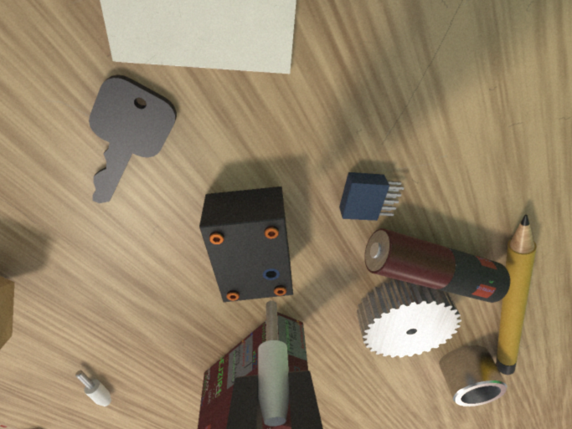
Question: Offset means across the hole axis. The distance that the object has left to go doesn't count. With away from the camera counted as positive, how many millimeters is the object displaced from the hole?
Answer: -7.1 mm
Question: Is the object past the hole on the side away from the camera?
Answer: No
